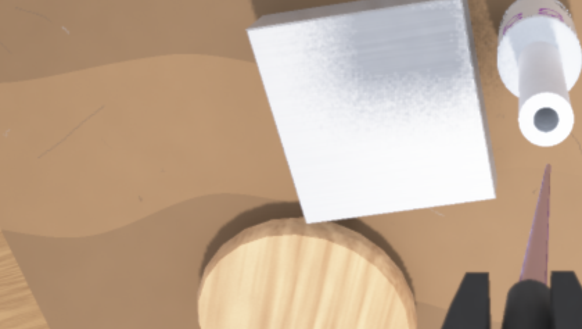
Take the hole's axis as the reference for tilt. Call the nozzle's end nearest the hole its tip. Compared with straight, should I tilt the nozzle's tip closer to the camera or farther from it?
Farther from the camera.
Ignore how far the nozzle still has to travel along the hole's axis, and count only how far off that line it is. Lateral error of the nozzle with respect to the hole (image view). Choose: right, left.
Left
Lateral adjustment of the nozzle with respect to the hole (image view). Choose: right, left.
Right
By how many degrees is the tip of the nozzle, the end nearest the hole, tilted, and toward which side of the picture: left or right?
6° to the right
